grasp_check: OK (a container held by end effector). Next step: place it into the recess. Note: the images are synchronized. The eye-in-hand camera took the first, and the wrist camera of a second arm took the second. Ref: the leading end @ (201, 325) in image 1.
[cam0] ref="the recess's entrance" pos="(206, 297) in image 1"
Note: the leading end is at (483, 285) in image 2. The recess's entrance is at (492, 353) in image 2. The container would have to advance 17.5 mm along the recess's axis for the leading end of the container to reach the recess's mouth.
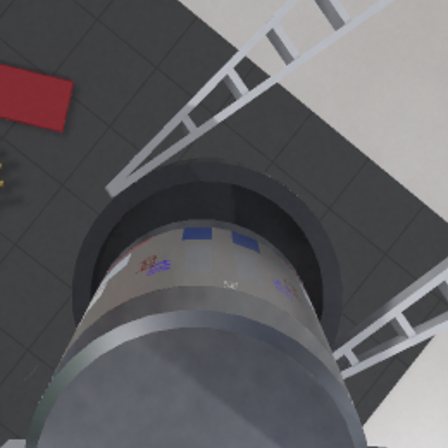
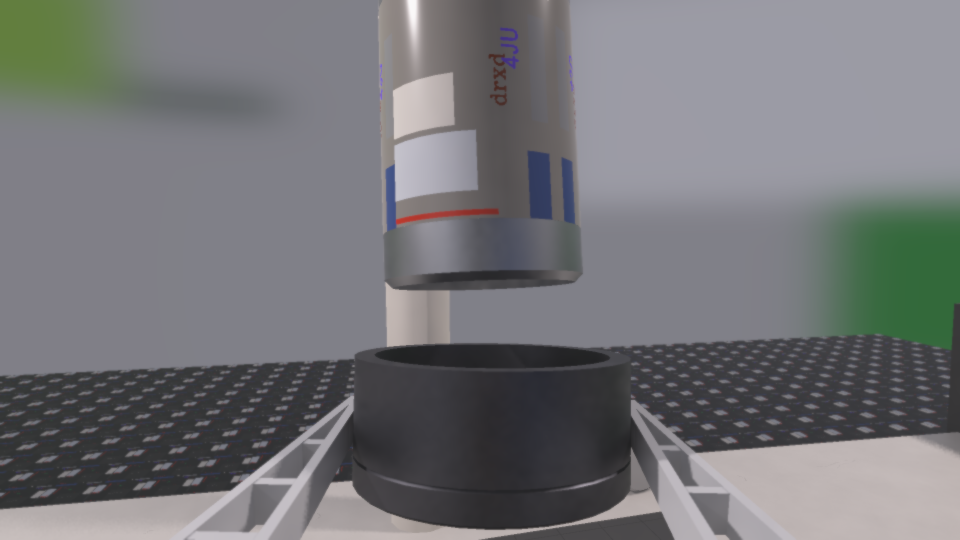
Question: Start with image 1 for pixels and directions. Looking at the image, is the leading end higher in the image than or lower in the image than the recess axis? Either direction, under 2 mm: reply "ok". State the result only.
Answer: lower
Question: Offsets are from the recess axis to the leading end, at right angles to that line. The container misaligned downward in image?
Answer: Yes
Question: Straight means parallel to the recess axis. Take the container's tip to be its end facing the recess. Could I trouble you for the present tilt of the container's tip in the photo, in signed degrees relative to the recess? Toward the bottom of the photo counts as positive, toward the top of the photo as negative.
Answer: -3°
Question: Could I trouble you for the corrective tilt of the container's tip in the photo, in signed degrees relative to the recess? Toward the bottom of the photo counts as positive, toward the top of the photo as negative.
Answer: +3°
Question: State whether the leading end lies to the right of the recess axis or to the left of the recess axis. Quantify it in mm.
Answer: left, 1.0 mm
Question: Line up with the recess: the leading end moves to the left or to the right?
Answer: right
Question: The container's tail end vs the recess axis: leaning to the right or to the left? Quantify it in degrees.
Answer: 0°
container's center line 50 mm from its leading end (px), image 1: (198, 394)
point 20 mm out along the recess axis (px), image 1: (205, 312)
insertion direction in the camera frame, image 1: [0.04, -0.10, 0.99]
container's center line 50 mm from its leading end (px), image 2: (477, 100)
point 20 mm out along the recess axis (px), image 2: (492, 276)
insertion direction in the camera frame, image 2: [-0.01, 1.00, -0.05]
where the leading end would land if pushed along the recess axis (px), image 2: (483, 352)
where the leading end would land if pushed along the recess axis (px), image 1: (202, 311)
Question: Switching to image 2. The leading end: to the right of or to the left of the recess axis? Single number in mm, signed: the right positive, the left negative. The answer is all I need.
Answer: -2.3
